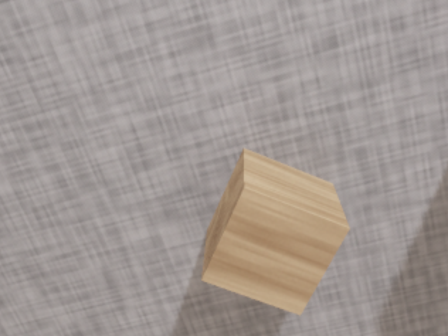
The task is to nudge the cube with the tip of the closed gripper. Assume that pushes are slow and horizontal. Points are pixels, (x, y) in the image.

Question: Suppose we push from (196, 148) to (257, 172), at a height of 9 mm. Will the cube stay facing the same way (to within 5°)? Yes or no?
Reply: No
